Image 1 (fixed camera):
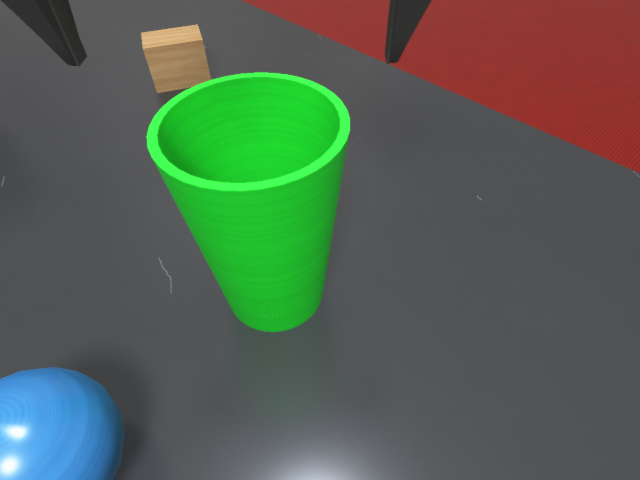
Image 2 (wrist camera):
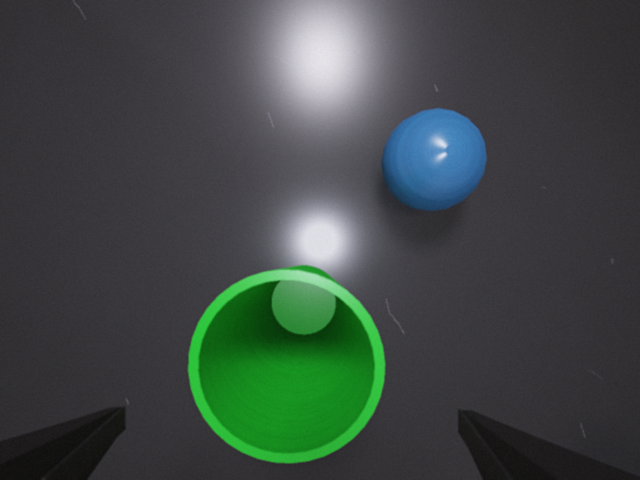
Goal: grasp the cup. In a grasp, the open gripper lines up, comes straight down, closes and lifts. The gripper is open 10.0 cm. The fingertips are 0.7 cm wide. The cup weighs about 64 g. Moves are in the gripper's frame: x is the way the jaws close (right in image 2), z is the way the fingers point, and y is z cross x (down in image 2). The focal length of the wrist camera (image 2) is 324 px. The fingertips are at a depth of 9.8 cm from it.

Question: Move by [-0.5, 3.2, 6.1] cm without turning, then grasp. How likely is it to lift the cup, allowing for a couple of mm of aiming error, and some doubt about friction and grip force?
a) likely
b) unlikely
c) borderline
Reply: b

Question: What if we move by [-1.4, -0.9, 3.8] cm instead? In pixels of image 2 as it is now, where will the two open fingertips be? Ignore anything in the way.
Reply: [147, 342] and [387, 343]

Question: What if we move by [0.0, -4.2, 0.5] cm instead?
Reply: [131, 275] and [454, 276]
